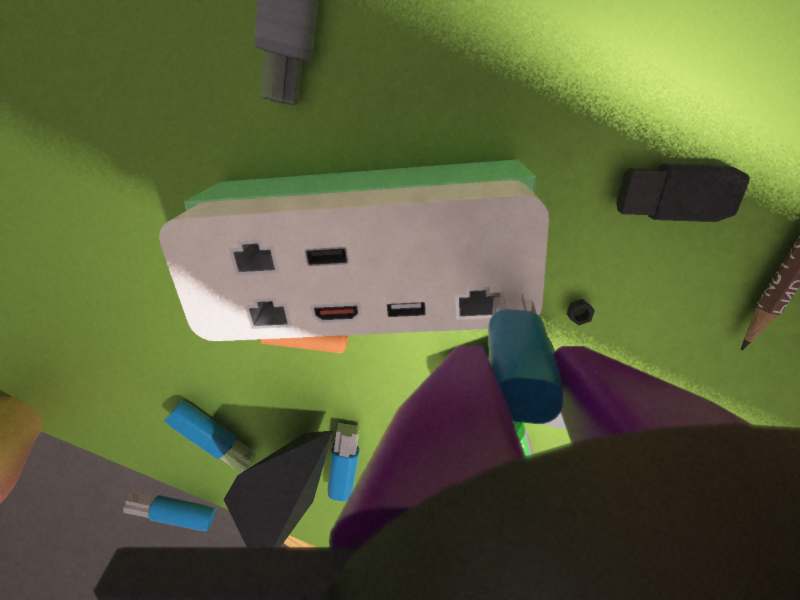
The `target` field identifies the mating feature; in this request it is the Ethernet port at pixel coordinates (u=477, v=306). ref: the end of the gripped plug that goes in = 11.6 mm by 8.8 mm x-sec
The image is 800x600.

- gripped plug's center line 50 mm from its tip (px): (527, 399)

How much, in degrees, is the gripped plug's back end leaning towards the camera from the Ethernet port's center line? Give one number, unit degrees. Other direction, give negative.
8
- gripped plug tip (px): (512, 307)

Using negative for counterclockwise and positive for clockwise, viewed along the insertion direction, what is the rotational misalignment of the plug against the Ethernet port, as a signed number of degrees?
+5°

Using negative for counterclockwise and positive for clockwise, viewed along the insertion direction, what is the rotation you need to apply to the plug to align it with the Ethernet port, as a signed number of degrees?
-5°
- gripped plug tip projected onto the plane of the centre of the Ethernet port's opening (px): (510, 303)
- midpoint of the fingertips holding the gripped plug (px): (517, 363)
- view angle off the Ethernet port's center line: 29°
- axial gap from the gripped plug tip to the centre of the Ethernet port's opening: 2.7 mm

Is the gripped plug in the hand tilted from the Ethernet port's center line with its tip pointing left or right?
right
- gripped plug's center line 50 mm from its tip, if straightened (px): (554, 422)
